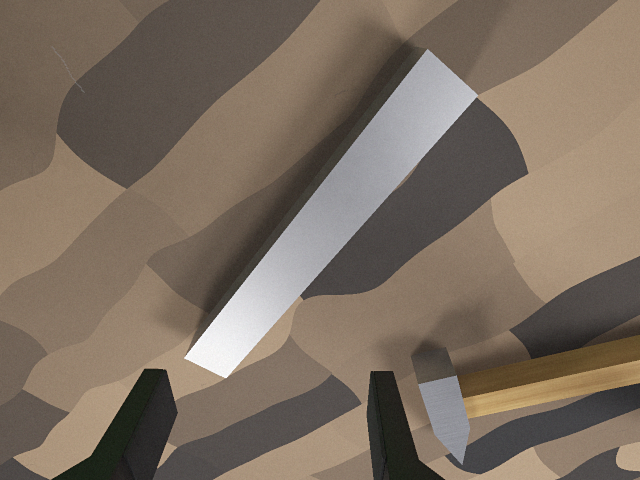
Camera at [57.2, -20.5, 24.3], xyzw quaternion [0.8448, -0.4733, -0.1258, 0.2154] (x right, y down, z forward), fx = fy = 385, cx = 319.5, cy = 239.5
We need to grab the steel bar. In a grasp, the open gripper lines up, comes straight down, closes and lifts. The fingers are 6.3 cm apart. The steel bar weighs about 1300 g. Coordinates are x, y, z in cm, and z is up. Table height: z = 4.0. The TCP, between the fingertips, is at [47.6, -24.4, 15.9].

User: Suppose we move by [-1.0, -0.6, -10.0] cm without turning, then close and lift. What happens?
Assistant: It slips out of the fingers as they lift.

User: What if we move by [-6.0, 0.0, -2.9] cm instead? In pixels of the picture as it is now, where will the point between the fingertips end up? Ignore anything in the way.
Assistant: [216, 416]

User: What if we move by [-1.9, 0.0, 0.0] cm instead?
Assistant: [244, 424]

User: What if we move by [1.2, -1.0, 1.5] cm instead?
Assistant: [313, 426]

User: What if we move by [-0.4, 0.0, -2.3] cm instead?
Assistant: [272, 349]
